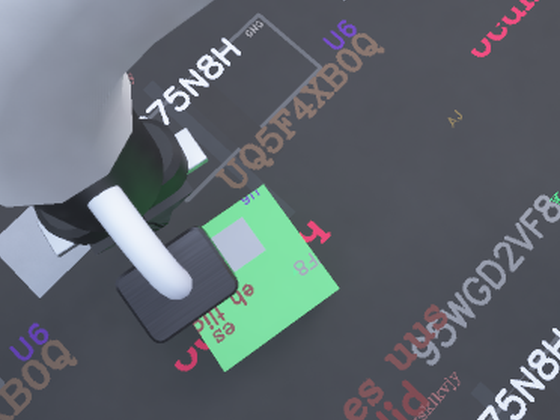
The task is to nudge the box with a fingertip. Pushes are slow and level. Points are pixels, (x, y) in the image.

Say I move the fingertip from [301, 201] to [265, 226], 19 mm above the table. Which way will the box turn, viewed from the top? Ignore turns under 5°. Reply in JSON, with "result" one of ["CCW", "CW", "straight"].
{"result": "CCW"}
